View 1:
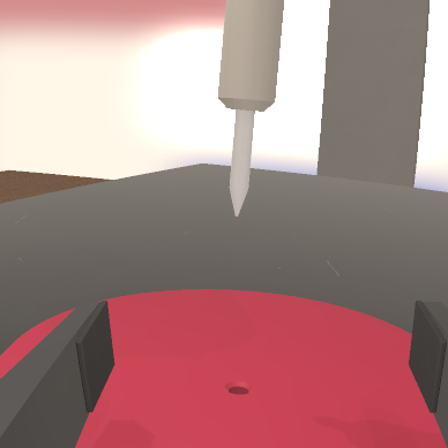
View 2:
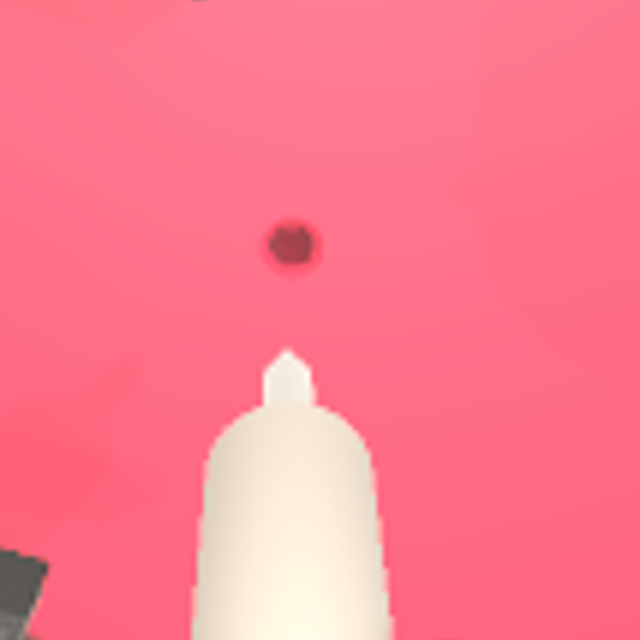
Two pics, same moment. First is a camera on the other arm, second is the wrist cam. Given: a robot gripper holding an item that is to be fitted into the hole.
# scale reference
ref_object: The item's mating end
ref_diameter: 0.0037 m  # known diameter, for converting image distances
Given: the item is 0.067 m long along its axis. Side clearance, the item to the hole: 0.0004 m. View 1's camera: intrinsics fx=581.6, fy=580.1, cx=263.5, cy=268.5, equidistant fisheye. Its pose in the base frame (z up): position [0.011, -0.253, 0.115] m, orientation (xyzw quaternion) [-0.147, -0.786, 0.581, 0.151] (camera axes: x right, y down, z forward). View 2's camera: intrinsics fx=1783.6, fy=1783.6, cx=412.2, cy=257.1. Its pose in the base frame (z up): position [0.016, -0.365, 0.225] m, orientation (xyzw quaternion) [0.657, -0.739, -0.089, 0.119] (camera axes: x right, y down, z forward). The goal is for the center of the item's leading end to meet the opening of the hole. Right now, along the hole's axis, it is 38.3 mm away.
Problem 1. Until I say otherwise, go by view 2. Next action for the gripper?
Move the item 2.6 mm to the far side. Then slide it straight in.

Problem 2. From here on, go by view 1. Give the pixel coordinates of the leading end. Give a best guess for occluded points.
[236, 216]

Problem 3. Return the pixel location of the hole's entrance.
[238, 387]

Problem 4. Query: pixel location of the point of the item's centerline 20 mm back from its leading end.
[245, 114]

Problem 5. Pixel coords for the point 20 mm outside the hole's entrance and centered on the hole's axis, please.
[243, 302]

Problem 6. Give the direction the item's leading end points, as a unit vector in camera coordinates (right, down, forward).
[-0.09, 0.96, 0.26]

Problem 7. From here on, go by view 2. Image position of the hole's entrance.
[292, 248]

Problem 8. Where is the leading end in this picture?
[287, 354]

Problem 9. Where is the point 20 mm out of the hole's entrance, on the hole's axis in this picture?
[290, 311]

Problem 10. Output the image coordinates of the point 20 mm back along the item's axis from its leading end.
[289, 461]

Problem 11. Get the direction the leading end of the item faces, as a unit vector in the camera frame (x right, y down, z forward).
[-0.07, -0.31, 0.95]

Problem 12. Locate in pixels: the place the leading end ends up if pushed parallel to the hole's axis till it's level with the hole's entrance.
[290, 223]

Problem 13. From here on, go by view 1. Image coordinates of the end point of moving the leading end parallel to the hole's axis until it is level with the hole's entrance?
[227, 388]
